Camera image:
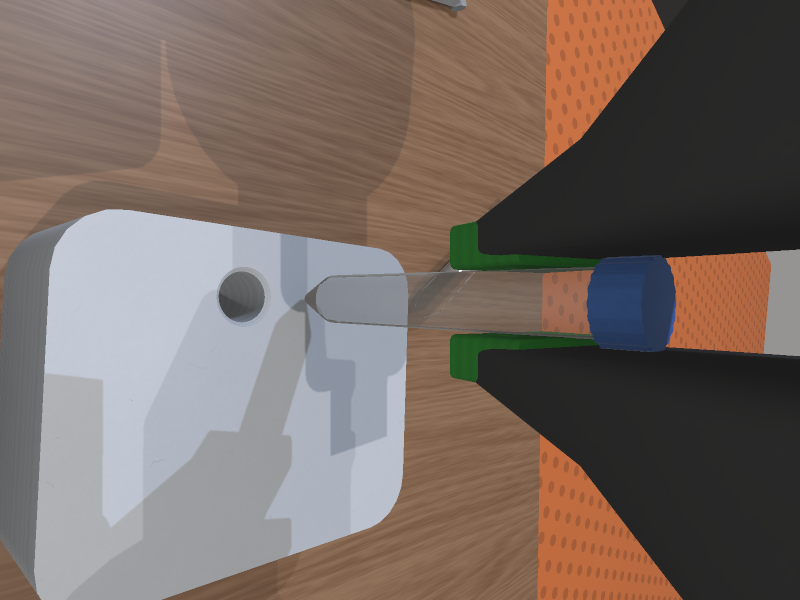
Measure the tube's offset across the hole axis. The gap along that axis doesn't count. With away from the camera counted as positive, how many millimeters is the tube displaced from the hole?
14.8 mm

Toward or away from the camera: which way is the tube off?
Away from the camera
